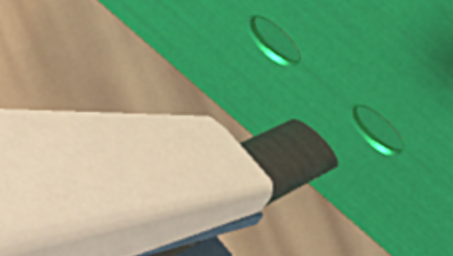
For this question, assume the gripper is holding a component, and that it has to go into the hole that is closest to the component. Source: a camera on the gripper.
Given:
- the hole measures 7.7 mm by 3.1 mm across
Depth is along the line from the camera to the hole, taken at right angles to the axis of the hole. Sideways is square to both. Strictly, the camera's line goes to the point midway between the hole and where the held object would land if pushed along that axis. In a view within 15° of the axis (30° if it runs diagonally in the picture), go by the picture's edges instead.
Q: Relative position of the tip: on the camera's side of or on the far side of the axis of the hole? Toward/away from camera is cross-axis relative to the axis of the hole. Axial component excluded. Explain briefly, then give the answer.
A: Tip at (313, 143), hole at (376, 129)
Gap along the axis ≈ 17.2 mm
Pushed straight in, it lands at (385, 103)
Its miss has a component of 21.8 px towards the camera
Scale that way ≈ 7.52 px/mm
Offset = 21.8 / 7.52 = 2.9 mm
Final answer: Camera's side
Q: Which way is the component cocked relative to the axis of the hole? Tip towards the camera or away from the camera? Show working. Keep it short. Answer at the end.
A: Tip at (313, 143)
10 mm back along its center line: (251, 174)
If it were straight, that would be at (263, 171)
The difference has a component of 12.4 px away from the camera
At about 8.87 px/mm, that's 12.4 / 8.87 = 1.4 mm
Its back end leans asin(1.4 / 10) = 8° that way, so its tip points towards the camera
Final answer: Towards
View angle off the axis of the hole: 30°
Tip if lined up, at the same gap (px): (303, 173)
